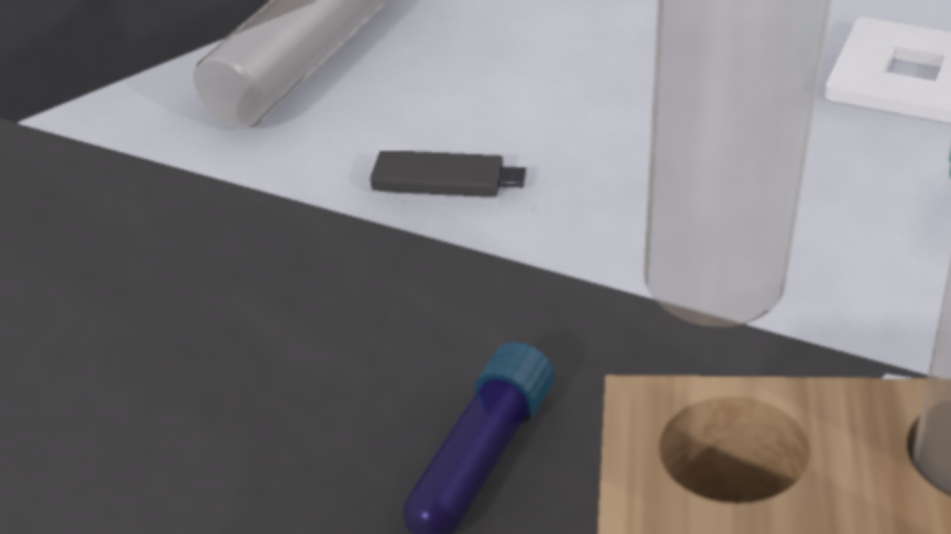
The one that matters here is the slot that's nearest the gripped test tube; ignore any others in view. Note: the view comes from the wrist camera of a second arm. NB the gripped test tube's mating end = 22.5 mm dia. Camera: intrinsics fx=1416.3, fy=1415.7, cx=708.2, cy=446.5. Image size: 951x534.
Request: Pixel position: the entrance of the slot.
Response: [734, 448]
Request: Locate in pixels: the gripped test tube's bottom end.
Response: [714, 279]
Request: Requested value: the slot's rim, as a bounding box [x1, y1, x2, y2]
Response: [659, 396, 809, 503]
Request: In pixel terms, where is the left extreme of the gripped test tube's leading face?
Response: [650, 274]
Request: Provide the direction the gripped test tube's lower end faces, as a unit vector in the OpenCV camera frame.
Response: [-0.07, 0.63, 0.77]
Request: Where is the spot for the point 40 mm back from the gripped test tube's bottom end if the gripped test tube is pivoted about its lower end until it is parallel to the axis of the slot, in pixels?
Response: [724, 50]
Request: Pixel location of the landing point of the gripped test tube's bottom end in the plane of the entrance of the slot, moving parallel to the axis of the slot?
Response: [708, 420]
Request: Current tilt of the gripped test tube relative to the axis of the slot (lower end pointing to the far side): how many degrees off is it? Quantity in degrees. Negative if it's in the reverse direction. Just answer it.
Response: +6
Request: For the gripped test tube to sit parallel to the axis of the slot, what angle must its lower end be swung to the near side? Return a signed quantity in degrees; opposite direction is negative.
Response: +6
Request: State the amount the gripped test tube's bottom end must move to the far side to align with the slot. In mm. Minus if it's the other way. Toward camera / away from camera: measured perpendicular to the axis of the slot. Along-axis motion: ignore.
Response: -6.5
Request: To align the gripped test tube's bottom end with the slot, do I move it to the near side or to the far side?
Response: near side
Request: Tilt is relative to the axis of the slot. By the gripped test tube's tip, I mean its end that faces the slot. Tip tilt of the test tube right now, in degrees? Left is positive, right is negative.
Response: +3°
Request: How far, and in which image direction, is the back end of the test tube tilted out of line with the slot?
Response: 3° to the right
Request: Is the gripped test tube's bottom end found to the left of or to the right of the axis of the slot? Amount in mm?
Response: left, 4.7 mm
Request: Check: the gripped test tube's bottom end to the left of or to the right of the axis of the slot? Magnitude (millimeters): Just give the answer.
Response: left, 4.7 mm
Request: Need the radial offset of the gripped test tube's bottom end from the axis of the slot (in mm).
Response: 8.0 mm
